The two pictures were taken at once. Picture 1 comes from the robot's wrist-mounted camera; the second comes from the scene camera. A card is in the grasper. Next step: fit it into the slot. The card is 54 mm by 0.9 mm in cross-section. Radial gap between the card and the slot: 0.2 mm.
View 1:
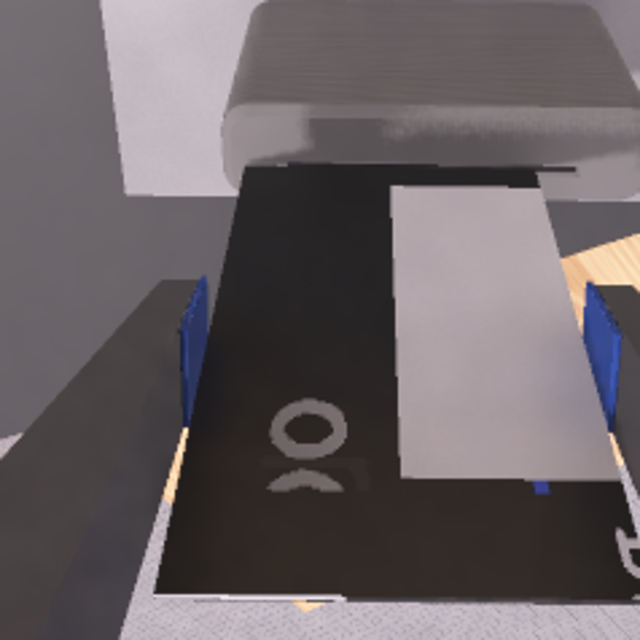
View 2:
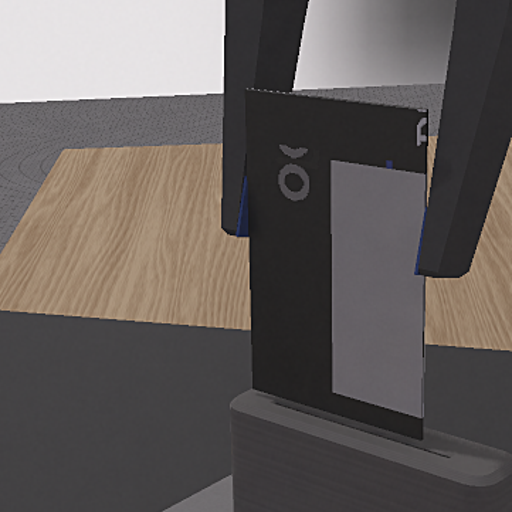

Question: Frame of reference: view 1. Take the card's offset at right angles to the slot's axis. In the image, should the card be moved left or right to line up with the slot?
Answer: Right
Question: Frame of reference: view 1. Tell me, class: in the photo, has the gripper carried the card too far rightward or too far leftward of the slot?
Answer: It has carried it too far leftward.
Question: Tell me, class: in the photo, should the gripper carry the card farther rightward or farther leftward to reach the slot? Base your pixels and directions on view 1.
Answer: It should carry it farther rightward.
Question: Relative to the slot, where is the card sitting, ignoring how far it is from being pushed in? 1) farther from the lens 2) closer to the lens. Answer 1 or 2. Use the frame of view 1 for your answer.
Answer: 2
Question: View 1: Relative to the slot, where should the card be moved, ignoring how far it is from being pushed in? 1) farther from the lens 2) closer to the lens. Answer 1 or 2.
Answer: 1
